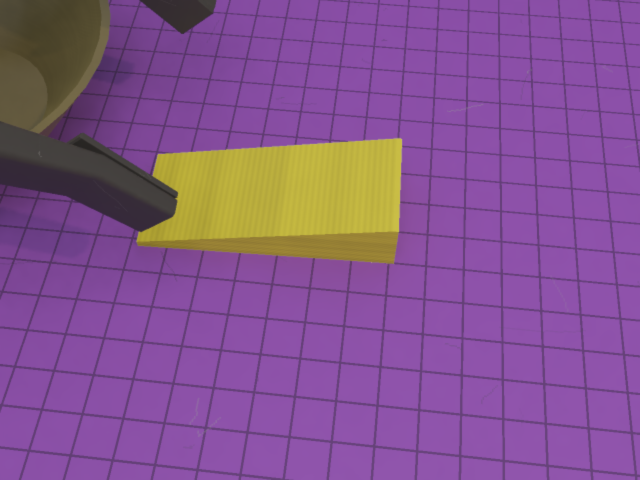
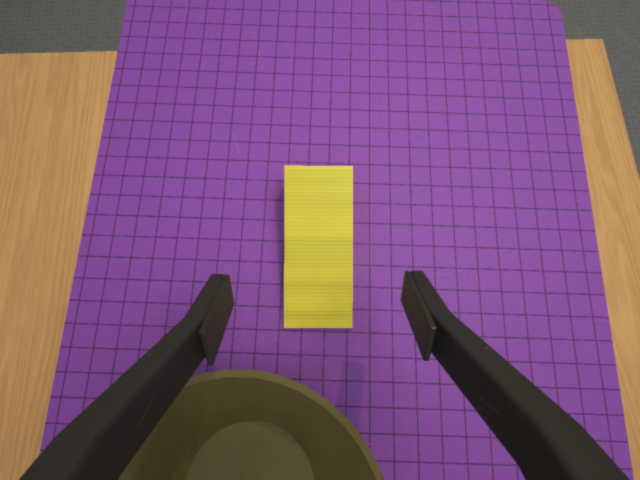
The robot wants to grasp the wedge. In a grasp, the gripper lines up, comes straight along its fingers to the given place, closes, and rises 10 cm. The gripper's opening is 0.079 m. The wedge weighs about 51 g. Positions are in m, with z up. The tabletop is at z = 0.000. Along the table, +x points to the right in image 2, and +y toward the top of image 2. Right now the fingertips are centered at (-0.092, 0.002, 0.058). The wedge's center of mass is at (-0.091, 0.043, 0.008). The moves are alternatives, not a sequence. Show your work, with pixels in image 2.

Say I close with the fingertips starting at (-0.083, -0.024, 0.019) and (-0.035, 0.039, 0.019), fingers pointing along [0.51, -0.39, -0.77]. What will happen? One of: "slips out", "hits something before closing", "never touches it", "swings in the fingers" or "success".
Open fingertips: (333, 338) and (410, 231)
Their height above the table: 0.019 m
Way in: clear.
Between the pads: nothing. They close 0.007 m to the side of it.
Answer: never touches it

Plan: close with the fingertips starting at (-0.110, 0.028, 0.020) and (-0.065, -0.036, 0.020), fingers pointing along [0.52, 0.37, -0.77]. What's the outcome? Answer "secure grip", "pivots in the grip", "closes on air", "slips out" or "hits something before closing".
Open fingertips: (287, 247) and (366, 360)
Their height above the table: 0.020 m
Way in: a finger hits the bowl at (325, 409).
Answer: hits something before closing

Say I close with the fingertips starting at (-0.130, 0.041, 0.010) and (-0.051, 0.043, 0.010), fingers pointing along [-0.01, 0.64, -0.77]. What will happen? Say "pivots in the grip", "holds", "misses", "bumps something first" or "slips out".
Open fingertips: (258, 230) and (381, 228)
Their height above the table: 0.010 m
Way in: clear.
The fingers overlap it by 0.011 m from their tips.
Width at the pads: 0.042 m
Once gripped, the pads press on it head-on.
Weight: about 51 g
Center of mass: (318, 228)
The pads can hold that.
Answer: holds

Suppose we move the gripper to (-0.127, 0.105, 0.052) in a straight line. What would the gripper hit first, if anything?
Path of the gripper's tip: (317, 287) to (254, 100)
Height above the table: 0.058 m to 0.052 m
Nothing is in the way.
Answer: Nothing

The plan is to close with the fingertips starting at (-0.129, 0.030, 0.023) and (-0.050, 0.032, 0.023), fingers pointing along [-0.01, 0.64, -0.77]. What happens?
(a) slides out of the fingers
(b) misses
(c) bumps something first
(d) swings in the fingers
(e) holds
Open fingertips: (255, 243) and (388, 240)
Their height above the table: 0.023 m
Way in: clear.
Between the pads: nothing. They close 0.006 m short of it.
Answer: b
